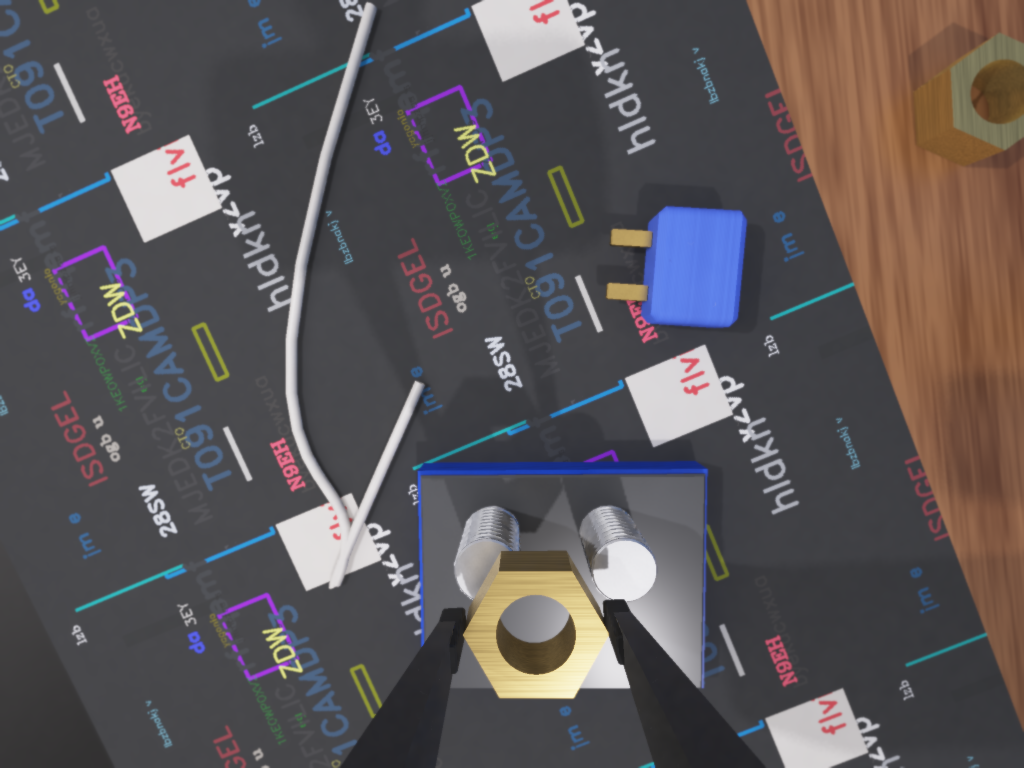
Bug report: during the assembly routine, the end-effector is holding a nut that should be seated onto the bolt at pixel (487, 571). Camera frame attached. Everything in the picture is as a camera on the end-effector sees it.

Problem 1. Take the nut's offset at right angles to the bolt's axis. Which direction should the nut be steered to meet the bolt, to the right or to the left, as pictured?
It should be steered to the left.

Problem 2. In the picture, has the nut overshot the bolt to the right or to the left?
It has overshot to the right.

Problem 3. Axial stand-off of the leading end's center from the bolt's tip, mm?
5.5 mm

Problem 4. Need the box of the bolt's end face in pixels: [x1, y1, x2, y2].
[456, 541, 517, 601]

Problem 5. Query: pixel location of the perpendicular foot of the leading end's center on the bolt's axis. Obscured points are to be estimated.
(486, 578)

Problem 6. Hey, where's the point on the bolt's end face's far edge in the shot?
(486, 601)

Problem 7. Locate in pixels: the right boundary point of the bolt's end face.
(518, 573)

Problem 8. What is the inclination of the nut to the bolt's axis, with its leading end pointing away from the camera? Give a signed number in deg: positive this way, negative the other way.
4

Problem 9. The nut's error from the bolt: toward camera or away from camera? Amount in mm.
Away from camera, 9.3 mm.

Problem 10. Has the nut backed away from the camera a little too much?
Yes

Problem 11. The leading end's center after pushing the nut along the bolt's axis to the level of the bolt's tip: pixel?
(533, 599)

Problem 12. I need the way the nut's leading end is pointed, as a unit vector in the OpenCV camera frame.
[0.01, 0.00, 1.00]

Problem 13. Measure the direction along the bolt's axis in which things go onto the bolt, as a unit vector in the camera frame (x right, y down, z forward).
[0.01, -0.07, 1.00]

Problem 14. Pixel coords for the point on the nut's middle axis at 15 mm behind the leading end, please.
(535, 626)

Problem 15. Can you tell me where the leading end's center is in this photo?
(534, 607)

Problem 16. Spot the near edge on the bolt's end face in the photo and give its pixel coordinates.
(488, 541)
